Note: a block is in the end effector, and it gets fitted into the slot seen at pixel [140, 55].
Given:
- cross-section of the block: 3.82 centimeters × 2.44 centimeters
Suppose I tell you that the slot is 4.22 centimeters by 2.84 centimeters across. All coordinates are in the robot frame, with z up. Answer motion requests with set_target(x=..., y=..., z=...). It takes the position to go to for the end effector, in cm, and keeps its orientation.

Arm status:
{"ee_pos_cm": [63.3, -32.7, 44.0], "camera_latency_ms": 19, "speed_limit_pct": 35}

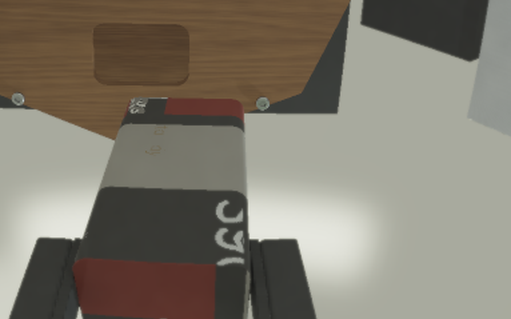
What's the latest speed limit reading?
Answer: 35%
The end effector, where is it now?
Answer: [63.3, -32.7, 44.0]
